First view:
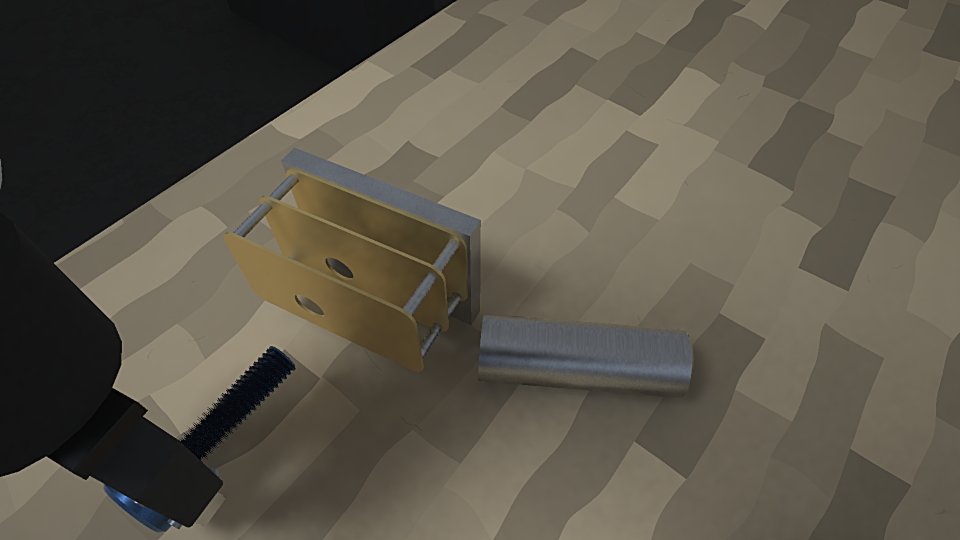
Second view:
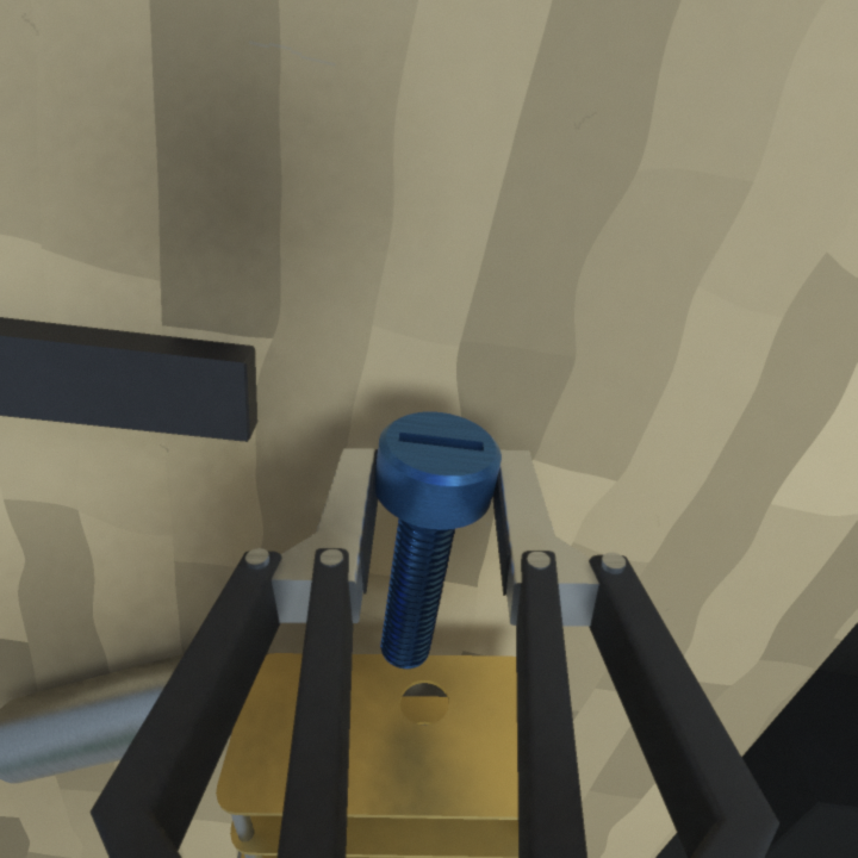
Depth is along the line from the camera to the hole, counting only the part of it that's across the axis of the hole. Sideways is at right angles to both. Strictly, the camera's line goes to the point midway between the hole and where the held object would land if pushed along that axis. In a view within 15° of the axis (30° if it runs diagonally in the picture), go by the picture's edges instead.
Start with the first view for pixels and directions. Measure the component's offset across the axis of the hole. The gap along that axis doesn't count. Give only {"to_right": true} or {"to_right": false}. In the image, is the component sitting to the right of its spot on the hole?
{"to_right": true}
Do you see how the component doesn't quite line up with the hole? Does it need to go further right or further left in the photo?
It needs to go further left.
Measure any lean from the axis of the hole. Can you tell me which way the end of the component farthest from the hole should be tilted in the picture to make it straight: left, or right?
Right
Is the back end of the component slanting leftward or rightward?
It slants leftward.
